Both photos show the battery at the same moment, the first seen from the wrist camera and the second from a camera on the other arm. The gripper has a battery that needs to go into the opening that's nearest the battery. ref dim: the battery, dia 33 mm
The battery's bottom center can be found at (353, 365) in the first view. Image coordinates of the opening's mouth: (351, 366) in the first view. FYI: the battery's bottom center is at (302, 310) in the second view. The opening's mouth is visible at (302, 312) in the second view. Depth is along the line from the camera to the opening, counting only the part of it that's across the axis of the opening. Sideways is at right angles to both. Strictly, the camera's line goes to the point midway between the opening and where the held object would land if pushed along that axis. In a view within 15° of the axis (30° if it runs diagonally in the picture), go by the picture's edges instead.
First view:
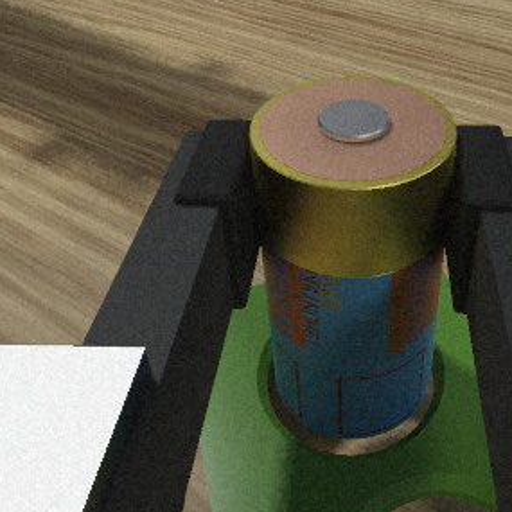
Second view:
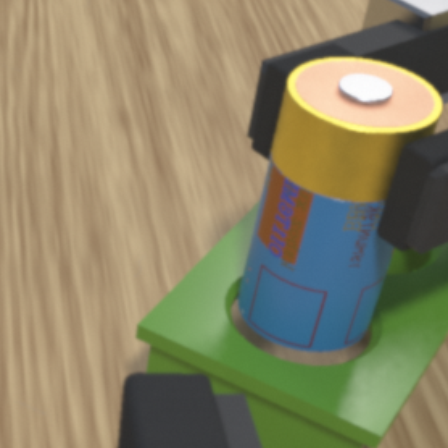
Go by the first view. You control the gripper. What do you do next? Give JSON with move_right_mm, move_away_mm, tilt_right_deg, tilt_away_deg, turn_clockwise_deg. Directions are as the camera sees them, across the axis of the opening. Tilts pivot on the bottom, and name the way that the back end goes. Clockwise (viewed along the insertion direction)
{"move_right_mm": -0.4, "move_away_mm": 0.0, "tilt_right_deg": 0, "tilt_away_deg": 0, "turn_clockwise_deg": 0}
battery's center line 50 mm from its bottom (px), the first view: (353, 178)
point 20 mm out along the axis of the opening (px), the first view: (351, 301)
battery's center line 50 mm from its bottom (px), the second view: (351, 137)
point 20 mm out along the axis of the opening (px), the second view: (320, 249)
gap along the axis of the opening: 0.5 mm
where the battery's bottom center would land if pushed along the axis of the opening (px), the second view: (301, 311)
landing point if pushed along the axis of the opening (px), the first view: (353, 366)
